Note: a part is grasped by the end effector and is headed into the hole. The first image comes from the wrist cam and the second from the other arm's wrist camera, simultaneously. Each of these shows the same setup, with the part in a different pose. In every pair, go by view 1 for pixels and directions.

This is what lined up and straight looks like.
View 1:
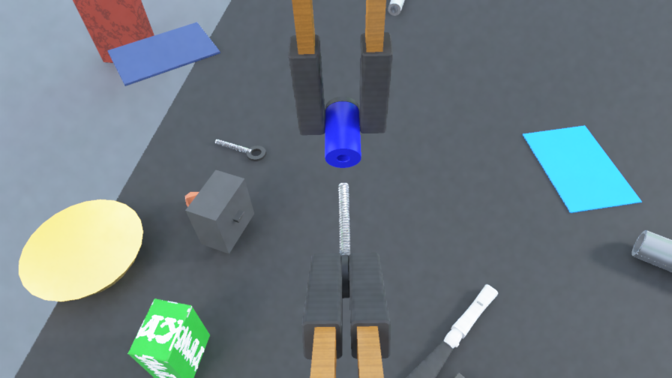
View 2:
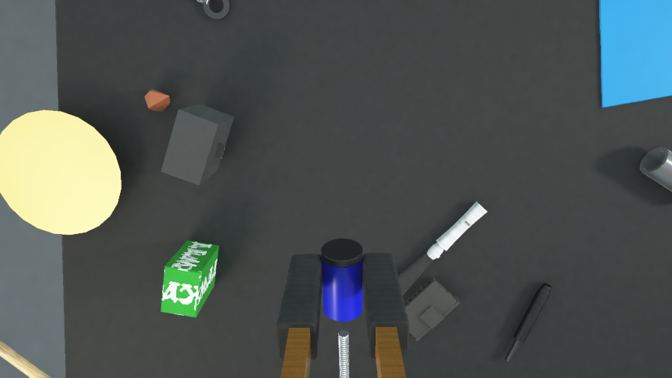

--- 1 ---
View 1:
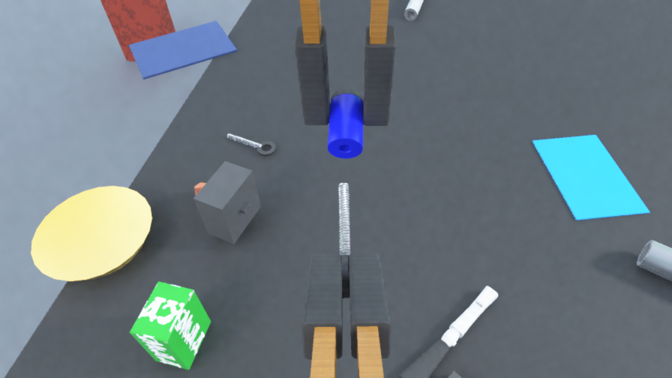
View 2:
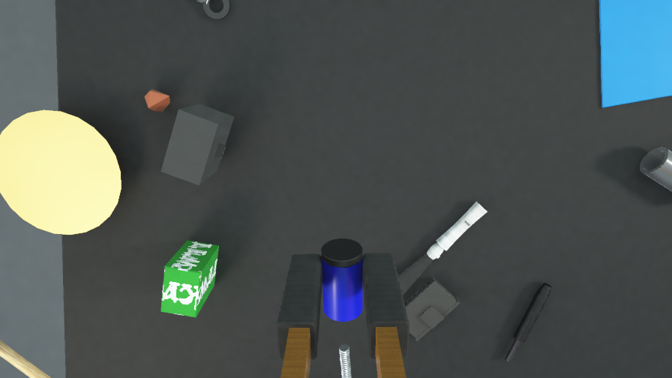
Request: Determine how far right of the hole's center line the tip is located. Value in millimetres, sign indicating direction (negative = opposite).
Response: 0.0

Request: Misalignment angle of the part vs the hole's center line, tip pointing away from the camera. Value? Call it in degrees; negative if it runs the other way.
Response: -1

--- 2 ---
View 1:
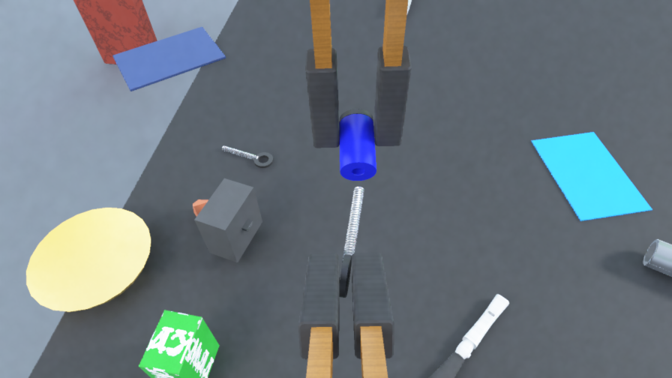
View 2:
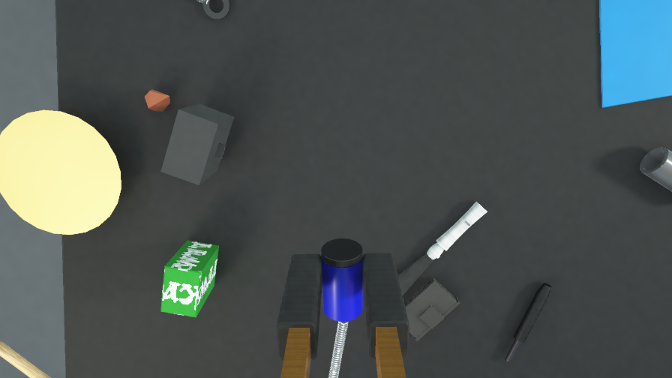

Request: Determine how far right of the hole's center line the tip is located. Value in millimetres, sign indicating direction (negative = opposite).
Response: 0.1

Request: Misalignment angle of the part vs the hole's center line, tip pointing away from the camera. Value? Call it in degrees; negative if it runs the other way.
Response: 5
